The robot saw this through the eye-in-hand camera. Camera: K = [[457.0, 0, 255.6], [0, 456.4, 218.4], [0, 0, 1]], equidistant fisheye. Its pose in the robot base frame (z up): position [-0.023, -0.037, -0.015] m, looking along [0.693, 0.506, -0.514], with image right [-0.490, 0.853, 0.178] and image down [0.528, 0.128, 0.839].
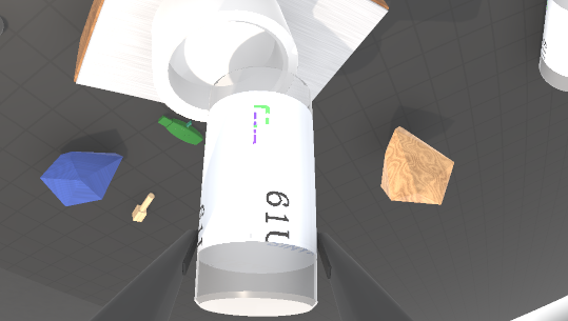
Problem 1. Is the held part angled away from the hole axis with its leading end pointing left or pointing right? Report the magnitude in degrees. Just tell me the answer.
right, 13°
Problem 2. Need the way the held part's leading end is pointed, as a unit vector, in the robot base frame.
[-0.26, 0.08, -0.96]
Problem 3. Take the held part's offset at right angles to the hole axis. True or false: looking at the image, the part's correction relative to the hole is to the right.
False
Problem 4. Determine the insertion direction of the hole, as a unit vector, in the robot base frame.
[0.00, 0.00, -1.00]
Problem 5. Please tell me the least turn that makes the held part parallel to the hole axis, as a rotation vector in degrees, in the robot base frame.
[-4, -15, 0]
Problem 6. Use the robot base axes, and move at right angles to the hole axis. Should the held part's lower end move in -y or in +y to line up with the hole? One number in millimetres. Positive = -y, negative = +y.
18.9
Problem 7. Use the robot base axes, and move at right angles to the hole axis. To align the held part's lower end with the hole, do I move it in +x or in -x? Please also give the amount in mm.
-x, 2.7 mm
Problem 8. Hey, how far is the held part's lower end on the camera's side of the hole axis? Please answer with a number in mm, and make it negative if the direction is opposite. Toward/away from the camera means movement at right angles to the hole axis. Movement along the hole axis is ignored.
-14.0
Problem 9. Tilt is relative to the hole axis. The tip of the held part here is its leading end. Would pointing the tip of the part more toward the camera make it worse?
Yes
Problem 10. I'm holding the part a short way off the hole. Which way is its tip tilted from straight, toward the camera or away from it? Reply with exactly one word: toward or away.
toward
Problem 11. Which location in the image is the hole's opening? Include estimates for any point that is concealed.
(226, 72)
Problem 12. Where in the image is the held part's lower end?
(260, 95)
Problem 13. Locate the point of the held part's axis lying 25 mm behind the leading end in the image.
(259, 139)
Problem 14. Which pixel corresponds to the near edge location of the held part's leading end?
(252, 66)
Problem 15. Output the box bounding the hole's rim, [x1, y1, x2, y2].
[168, 24, 284, 113]
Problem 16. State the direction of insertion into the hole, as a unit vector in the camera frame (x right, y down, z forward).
[-0.18, -0.84, 0.51]
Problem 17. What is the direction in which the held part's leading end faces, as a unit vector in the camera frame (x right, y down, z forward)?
[0.02, -0.94, 0.35]
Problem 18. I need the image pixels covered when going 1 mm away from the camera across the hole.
1.6
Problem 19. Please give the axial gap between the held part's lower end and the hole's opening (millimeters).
6.4 mm
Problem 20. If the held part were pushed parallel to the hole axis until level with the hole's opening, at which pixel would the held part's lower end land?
(258, 86)
